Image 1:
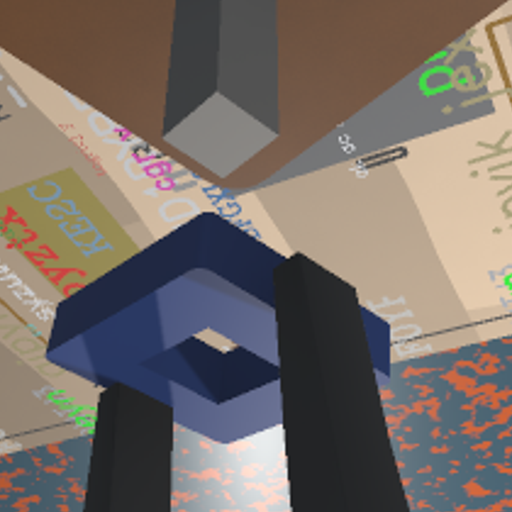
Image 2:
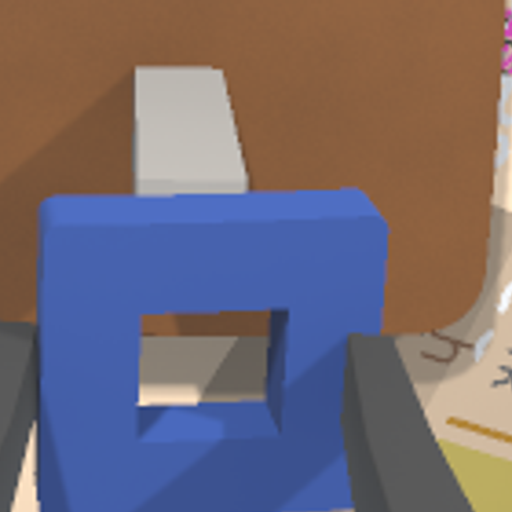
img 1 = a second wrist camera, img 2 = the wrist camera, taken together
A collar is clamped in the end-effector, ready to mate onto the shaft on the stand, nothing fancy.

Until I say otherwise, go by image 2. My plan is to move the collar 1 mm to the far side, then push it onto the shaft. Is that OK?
Not yet. Swing the collar's tail end 6 degrees left, pivoting on its leading end. Then make that move, and guide it straight on.
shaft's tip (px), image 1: (220, 137)
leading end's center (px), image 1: (220, 315)
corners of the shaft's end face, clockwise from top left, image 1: (161, 138), (216, 91), (278, 135), (223, 178)
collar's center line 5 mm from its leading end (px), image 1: (217, 342)
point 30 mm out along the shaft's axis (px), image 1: (214, 258)
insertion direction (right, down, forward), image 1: [0.04, -0.76, 0.65]
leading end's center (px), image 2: (199, 342)
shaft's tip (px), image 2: (190, 230)
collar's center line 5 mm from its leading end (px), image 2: (205, 359)
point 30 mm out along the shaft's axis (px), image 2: (200, 312)
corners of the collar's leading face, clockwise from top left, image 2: (38, 195), (368, 187), (346, 470), (33, 484)
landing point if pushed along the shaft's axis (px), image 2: (186, 223)
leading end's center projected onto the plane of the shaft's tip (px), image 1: (226, 138)

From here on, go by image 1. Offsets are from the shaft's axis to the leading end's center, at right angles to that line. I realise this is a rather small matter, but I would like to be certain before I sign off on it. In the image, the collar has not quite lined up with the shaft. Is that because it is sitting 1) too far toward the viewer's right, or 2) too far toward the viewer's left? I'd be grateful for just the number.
1

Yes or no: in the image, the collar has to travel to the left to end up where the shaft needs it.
Yes
